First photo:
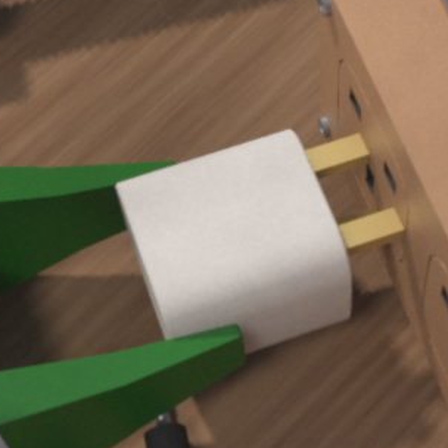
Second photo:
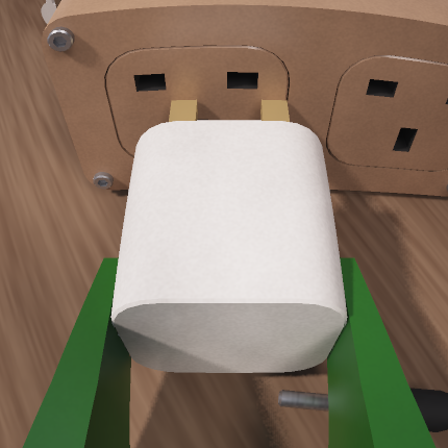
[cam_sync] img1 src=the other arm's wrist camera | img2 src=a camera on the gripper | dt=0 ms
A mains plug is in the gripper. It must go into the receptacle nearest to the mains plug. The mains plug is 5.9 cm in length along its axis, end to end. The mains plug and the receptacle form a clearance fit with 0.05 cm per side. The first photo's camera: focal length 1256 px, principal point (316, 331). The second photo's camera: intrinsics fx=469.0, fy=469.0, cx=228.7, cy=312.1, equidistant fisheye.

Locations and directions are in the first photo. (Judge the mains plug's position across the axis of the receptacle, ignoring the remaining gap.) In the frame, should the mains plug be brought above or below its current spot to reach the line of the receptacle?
Above

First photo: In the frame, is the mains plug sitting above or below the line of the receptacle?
Below

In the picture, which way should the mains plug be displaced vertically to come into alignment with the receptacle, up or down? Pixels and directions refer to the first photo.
Up

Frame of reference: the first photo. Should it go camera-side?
Yes.
